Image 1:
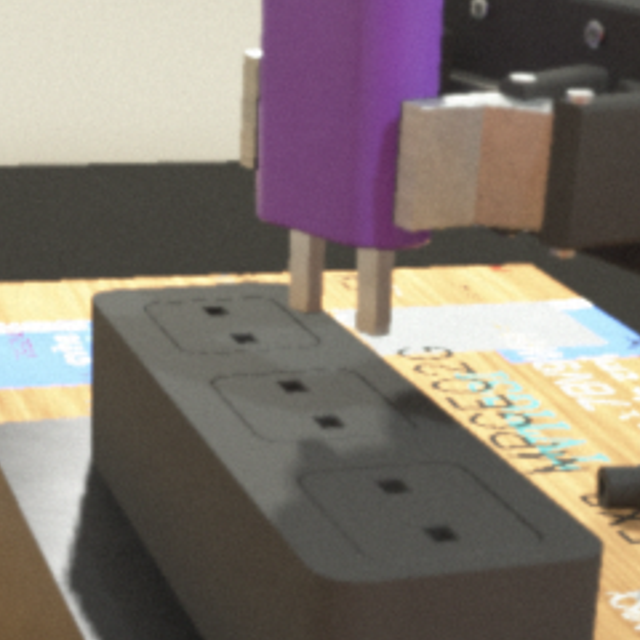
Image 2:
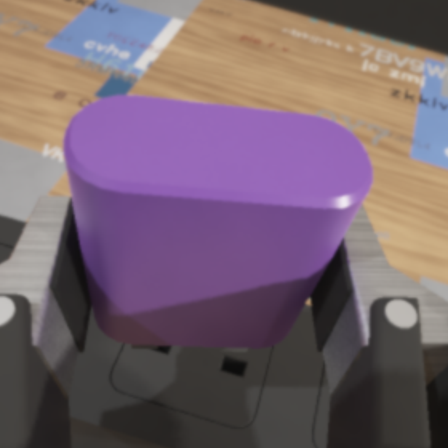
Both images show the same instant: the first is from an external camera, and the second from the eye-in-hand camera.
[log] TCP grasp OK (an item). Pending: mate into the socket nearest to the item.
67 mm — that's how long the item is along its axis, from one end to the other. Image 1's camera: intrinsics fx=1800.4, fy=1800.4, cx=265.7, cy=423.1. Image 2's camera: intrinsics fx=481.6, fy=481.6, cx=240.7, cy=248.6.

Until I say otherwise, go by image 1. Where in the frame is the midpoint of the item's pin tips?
x=338, y=322
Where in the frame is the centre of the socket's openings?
x=310, y=403
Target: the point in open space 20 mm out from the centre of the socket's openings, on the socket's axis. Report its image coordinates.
x=314, y=308
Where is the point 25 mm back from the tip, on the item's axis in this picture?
x=342, y=198
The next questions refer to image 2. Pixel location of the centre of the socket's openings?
x=196, y=354
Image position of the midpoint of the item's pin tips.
x=189, y=343
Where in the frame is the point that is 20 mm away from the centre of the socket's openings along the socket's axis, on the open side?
x=199, y=322
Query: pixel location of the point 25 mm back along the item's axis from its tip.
x=198, y=293
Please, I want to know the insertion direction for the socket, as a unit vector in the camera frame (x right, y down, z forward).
[-0.11, 0.58, 0.80]
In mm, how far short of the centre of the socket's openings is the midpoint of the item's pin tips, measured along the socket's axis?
17.1 mm
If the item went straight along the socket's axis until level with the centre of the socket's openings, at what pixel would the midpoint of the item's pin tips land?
x=188, y=369
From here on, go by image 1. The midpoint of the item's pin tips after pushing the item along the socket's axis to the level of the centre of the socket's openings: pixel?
x=334, y=403
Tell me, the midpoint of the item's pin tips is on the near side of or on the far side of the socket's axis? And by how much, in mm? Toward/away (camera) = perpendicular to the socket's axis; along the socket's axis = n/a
1.0 mm to the far side
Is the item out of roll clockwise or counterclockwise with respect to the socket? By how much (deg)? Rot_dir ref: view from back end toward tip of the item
17° counterclockwise
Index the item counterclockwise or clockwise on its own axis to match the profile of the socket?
Clockwise
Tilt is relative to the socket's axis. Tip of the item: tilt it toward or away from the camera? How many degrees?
Away, 3°
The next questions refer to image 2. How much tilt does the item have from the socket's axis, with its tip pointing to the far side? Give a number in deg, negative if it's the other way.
1
